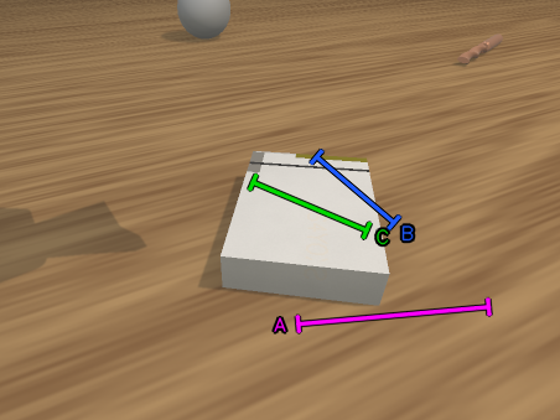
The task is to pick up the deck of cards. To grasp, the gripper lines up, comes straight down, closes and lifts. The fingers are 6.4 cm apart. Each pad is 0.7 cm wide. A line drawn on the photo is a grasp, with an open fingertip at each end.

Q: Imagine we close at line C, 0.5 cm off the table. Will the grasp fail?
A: Yes.
